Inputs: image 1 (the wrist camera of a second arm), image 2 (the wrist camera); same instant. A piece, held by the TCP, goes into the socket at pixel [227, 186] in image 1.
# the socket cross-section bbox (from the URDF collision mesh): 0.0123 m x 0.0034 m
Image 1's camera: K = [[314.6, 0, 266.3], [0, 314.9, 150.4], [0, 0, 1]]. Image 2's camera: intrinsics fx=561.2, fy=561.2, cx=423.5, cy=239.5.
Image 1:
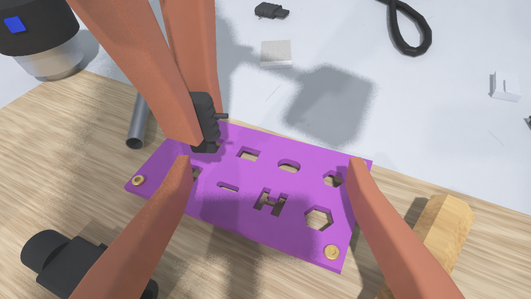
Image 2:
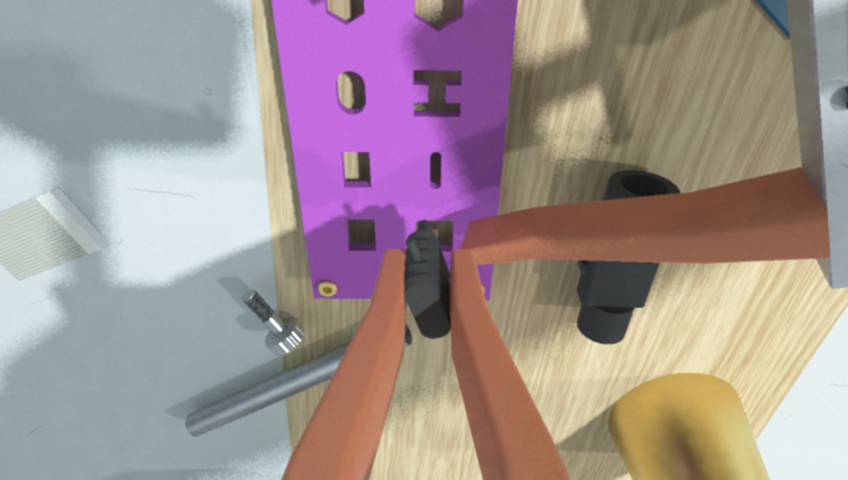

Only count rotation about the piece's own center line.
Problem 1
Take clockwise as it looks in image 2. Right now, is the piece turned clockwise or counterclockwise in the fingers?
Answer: counterclockwise
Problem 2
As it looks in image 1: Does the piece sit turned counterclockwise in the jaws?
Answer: yes
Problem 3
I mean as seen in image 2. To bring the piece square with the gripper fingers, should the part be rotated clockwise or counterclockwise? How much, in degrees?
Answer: clockwise, 18°
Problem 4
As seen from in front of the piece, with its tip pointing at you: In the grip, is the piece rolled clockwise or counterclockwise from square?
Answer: clockwise
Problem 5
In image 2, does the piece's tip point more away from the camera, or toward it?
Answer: away
